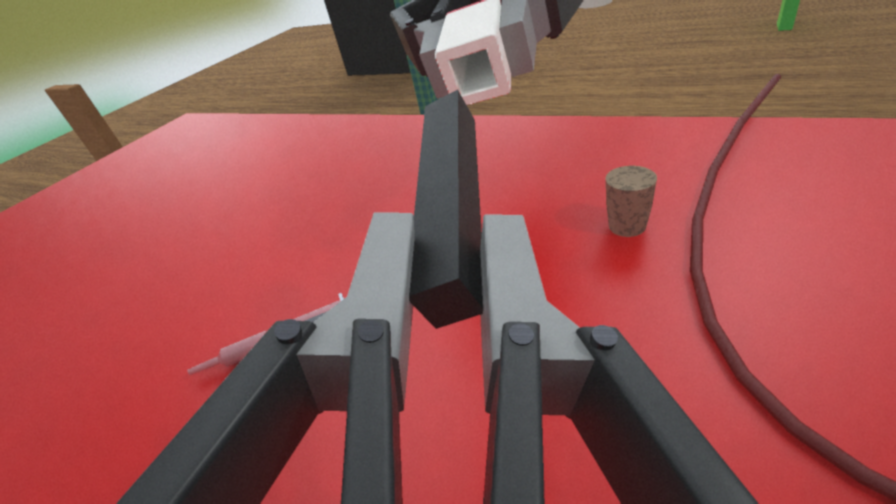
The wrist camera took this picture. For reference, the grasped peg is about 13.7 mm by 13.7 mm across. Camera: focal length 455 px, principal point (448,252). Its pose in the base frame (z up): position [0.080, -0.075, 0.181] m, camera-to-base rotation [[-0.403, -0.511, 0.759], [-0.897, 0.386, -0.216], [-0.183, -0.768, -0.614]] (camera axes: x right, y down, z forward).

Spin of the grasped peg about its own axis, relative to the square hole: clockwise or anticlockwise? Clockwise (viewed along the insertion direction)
anticlockwise
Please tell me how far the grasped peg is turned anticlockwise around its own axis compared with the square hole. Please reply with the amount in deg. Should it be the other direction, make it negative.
9
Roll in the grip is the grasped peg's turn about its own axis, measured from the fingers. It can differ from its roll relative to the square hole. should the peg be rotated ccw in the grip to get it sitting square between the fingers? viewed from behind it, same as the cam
no
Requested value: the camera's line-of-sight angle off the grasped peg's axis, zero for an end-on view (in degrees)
28°
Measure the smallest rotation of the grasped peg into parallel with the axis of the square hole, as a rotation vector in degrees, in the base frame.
[0, -1, -6]
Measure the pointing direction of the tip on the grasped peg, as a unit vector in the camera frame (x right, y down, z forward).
[0.01, -0.70, 0.71]
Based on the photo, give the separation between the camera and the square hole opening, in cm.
20.2 cm
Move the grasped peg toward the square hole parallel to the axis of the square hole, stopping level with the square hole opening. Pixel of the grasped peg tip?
(457,76)
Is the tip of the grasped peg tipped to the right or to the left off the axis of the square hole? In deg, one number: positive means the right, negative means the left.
-5
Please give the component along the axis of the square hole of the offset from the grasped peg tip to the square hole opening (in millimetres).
29.6 mm
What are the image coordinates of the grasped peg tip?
(450,113)
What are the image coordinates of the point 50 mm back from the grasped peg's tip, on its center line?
(448,195)
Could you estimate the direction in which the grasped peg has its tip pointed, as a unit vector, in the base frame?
[0.89, -0.44, 0.10]
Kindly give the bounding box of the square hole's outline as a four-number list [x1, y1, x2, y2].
[449, 49, 496, 95]
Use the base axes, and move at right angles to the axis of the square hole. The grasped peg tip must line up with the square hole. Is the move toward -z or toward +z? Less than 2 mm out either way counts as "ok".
ok
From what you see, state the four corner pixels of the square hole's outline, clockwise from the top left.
(449,61), (486,49), (496,85), (461,95)
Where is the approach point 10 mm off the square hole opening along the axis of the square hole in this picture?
(471,85)
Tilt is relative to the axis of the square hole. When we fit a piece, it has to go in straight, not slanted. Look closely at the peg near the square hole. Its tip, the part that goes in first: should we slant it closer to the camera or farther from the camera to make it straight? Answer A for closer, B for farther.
A
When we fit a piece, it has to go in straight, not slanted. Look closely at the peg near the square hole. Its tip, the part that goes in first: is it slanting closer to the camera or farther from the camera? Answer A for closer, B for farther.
B
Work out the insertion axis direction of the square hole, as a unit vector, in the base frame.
[0.84, -0.52, 0.12]
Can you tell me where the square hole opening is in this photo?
(473,73)
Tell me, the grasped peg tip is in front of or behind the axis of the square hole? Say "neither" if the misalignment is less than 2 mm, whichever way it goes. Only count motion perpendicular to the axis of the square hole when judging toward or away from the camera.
behind
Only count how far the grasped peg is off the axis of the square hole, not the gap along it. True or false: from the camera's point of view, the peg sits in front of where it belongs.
False
